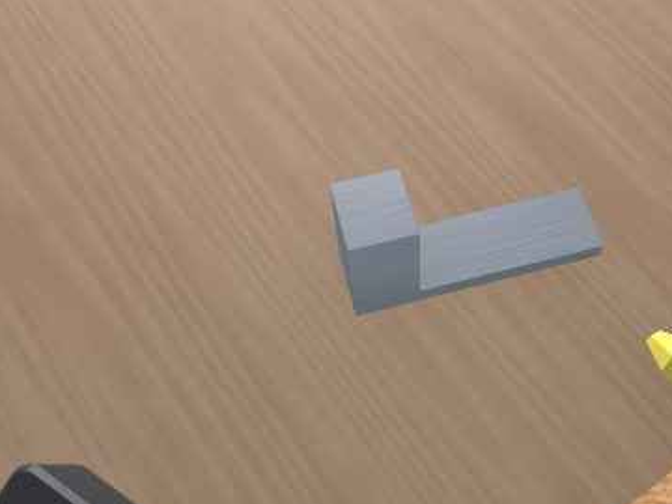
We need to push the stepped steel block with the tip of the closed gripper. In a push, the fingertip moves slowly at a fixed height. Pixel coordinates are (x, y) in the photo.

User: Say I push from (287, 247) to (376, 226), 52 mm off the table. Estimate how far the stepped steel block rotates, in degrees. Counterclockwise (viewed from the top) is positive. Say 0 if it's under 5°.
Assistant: 0
